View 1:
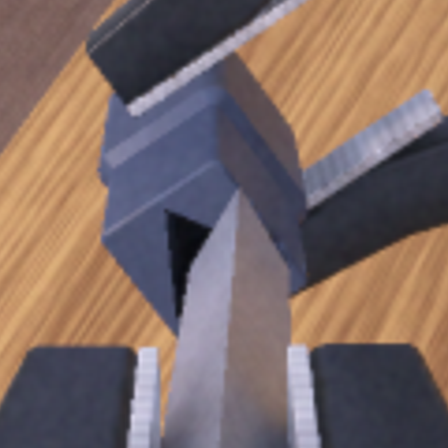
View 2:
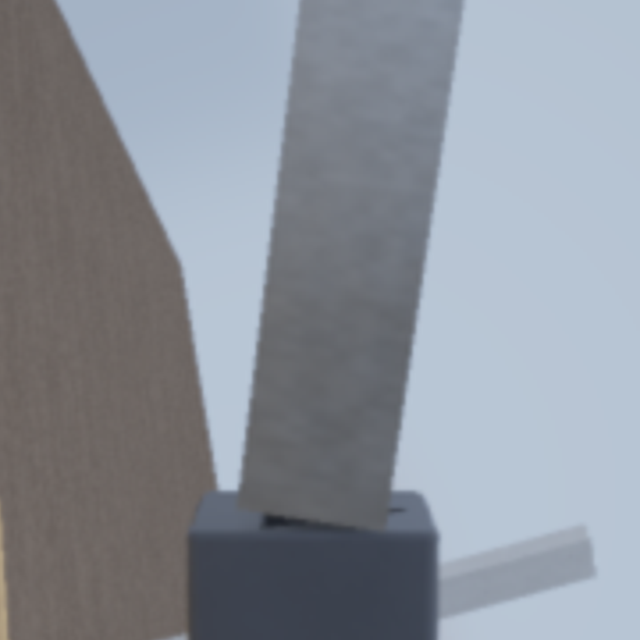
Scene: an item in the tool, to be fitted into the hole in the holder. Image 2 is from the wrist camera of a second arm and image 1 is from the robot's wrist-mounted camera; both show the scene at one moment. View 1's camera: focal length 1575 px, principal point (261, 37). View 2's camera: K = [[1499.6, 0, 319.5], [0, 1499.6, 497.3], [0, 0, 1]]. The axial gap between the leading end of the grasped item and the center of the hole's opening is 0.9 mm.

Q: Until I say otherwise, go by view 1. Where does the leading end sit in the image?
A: (239, 241)
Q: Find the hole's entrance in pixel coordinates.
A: (205, 261)
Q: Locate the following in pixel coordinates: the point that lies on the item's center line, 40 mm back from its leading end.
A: (229, 382)
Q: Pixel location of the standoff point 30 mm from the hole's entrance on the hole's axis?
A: (208, 403)
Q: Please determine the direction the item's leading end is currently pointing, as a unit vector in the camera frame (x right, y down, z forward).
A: [0.01, -0.15, 0.99]
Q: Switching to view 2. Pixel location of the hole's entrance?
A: (313, 510)
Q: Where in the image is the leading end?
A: (314, 510)
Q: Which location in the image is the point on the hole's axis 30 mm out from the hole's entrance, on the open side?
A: (313, 78)
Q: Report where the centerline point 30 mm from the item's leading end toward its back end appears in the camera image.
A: (375, 62)
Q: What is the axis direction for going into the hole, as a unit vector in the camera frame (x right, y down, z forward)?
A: [0.00, 0.98, 0.20]
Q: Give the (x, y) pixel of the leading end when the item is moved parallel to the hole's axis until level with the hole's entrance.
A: (314, 523)
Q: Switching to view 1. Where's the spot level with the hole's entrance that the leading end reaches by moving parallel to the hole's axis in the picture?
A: (239, 237)
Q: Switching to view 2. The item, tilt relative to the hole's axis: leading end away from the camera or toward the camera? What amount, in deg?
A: away, 2°
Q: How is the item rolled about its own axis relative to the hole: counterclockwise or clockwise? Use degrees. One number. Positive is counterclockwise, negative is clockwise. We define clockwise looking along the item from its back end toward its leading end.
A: -35
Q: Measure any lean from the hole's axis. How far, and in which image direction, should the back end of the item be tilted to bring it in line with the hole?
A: 8° to the left
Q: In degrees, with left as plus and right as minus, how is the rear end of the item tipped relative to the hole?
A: -8°
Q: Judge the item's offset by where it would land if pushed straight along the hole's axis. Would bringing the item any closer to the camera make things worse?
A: Yes
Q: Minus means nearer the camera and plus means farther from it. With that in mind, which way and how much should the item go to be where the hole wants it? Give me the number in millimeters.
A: +4.4 mm
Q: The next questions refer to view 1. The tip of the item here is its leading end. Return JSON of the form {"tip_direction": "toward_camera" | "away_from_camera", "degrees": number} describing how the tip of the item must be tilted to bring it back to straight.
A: {"tip_direction": "toward_camera", "degrees": 7}
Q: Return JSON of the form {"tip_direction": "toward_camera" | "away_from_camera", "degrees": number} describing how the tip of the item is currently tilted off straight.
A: {"tip_direction": "away_from_camera", "degrees": 7}
